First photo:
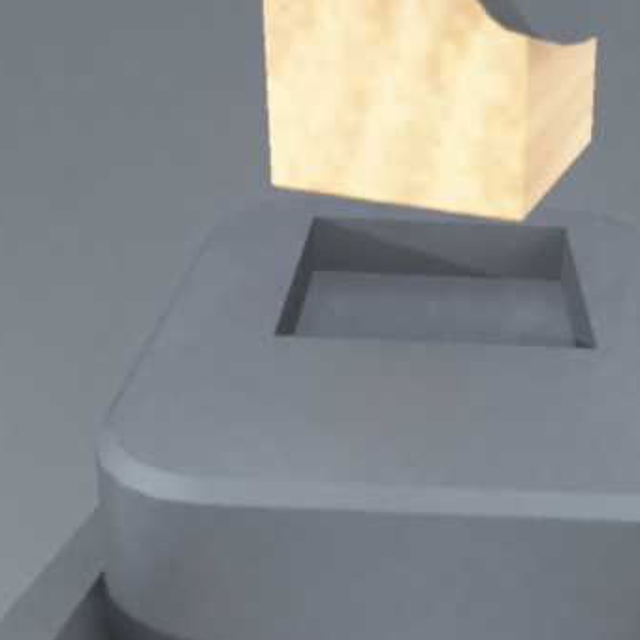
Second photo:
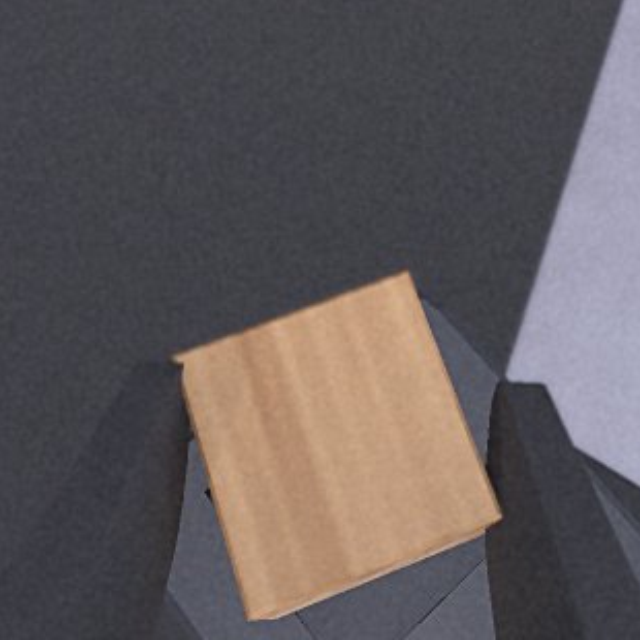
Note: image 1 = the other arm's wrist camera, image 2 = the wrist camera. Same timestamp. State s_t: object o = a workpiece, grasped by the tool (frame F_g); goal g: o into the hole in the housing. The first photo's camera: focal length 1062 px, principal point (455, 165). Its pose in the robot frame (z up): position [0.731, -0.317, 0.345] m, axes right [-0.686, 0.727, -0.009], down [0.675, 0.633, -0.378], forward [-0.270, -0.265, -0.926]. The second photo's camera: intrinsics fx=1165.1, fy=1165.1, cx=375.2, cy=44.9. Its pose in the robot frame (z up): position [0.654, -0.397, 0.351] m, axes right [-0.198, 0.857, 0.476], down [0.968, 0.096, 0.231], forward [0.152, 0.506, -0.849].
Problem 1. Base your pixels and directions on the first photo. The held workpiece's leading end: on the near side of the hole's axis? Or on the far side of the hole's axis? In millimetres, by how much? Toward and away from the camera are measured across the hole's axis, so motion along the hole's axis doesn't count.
3 mm to the far side

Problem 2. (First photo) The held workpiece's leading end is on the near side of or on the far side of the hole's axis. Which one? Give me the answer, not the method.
Far side

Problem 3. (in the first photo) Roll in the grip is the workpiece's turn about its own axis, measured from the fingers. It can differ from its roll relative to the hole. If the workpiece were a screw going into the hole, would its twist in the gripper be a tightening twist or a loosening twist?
It would be a loosening twist of 23 degrees.

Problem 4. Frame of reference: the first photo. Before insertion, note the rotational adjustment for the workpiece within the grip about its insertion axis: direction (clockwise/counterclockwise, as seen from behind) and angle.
Clockwise, 23°

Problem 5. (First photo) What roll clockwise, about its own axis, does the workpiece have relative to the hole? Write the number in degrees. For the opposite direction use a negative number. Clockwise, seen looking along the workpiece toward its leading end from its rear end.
21

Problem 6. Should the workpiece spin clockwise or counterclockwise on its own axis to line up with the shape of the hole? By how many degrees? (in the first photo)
21° counterclockwise

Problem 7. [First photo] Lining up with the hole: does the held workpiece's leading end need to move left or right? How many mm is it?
0 mm

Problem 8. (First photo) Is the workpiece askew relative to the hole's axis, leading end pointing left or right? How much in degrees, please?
2° right

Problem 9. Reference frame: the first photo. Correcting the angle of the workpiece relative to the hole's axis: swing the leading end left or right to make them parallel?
Left
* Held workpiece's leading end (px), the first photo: (441, 164)
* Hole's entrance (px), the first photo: (438, 274)
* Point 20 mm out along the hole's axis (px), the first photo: (449, 28)
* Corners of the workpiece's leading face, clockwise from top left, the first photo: (272, 188), (381, 119), (590, 144), (522, 224)
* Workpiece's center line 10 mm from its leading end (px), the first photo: (442, 42)
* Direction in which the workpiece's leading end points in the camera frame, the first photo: [-0.01, 0.95, 0.32]
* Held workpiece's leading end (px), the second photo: (343, 468)
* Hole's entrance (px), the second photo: (365, 504)
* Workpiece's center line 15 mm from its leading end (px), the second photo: (337, 448)
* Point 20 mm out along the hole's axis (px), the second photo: (367, 477)
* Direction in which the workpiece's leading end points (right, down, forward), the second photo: [0.01, 0.44, 0.90]
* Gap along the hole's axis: 8 mm
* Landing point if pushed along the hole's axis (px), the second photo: (344, 480)
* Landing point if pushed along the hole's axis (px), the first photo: (437, 259)

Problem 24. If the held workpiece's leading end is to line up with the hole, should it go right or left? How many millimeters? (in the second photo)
2 mm right

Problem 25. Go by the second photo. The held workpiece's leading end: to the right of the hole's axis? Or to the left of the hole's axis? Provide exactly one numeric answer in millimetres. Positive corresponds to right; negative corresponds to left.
-2
